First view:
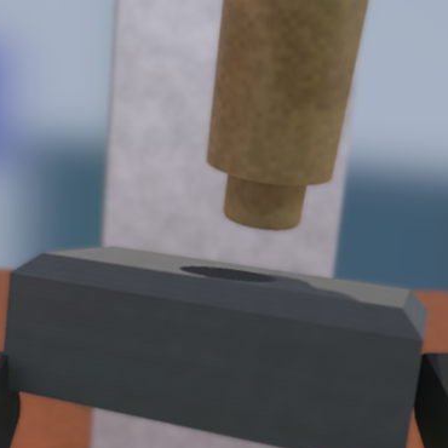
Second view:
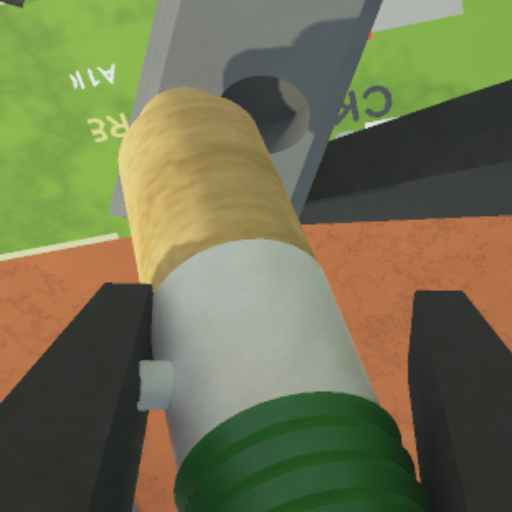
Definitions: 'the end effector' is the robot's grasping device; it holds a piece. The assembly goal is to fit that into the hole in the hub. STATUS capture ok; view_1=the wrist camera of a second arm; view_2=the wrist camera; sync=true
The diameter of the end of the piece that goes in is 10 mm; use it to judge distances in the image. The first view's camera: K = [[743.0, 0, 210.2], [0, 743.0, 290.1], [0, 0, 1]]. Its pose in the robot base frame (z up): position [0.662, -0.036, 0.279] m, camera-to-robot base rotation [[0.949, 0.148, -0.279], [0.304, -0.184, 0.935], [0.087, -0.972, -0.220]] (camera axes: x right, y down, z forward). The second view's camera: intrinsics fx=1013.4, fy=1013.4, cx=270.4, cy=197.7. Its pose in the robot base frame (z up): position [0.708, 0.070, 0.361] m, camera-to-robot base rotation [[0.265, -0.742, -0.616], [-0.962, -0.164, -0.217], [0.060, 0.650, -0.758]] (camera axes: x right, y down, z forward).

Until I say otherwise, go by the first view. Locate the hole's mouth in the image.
(228, 273)
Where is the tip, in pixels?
(261, 218)
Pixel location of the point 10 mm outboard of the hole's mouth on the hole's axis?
(238, 187)
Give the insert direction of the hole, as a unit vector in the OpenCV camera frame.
[-0.12, 0.98, 0.14]
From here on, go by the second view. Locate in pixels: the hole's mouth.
(262, 115)
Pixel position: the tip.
(180, 122)
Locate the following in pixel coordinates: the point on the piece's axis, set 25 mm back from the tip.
(225, 266)
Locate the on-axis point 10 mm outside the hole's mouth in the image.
(260, 166)
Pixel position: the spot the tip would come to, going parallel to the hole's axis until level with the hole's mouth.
(185, 91)
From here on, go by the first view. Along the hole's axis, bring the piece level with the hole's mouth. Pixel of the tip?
(254, 268)
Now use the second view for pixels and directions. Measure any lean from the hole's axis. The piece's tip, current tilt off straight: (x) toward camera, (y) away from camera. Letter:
y
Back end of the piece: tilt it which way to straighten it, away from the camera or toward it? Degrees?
Away from the camera, 3°
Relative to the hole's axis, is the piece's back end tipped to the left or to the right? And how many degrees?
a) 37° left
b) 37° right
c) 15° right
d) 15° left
c
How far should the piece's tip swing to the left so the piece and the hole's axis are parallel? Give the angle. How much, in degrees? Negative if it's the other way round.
-15
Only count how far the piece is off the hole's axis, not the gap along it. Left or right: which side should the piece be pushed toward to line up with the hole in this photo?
right
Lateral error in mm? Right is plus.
-9.5 mm
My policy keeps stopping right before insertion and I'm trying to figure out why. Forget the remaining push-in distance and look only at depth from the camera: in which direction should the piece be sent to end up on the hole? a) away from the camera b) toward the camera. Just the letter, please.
a
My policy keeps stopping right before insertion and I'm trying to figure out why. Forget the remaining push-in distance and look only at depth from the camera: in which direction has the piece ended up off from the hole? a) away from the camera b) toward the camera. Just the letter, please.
b
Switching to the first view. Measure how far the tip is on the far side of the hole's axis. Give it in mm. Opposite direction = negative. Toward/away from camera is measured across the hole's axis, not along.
9.2
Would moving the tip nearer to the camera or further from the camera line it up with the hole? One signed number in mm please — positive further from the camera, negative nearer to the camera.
-9.2
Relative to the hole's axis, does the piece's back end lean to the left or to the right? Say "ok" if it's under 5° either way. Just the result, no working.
ok
